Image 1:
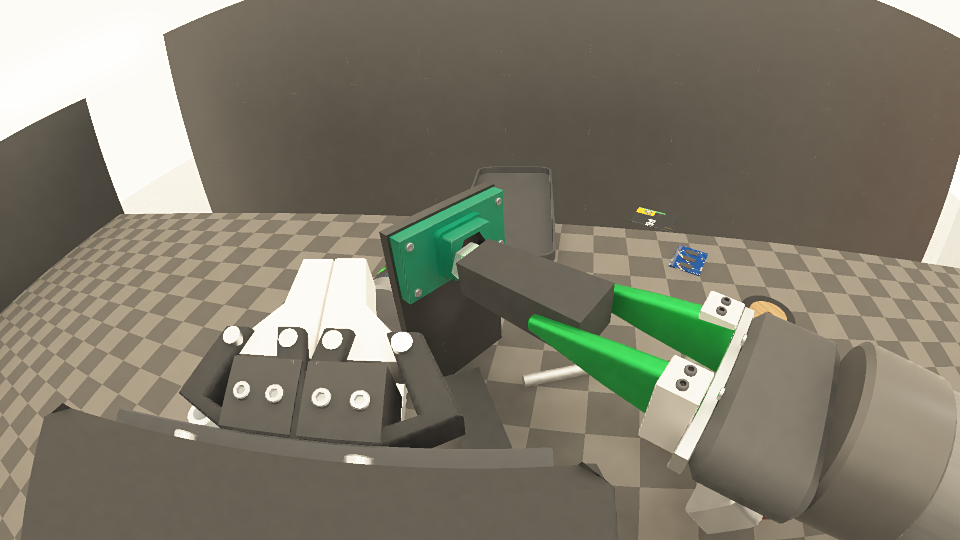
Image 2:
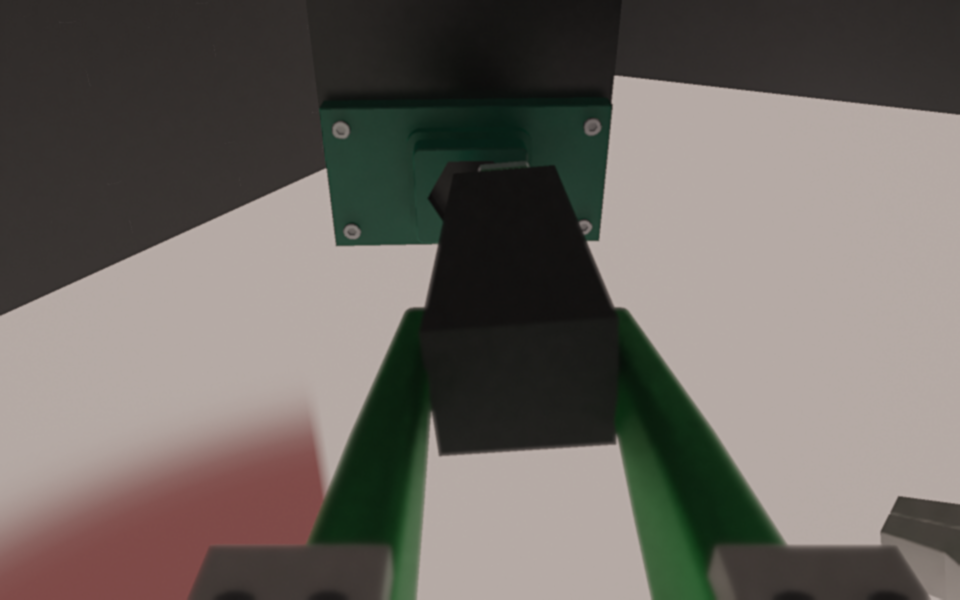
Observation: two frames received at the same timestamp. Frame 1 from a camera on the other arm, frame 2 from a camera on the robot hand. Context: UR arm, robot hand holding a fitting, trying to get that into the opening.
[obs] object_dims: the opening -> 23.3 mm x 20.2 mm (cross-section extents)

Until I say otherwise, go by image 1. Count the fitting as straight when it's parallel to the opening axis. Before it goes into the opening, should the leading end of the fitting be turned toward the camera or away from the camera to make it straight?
away

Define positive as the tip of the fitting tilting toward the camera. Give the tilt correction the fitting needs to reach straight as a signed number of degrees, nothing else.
-2

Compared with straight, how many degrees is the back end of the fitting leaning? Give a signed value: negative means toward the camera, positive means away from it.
+2°

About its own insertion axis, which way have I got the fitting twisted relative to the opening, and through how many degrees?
Counterclockwise, through 5 degrees.

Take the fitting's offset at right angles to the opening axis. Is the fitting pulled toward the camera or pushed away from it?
pulled

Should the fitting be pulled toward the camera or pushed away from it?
pushed

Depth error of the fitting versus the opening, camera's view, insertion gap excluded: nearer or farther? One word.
nearer

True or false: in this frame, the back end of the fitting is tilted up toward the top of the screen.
True

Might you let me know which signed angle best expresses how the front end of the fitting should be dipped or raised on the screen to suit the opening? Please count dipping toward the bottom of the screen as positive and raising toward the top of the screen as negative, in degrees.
-2°

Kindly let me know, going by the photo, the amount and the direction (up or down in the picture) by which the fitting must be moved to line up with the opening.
Up, 7 mm
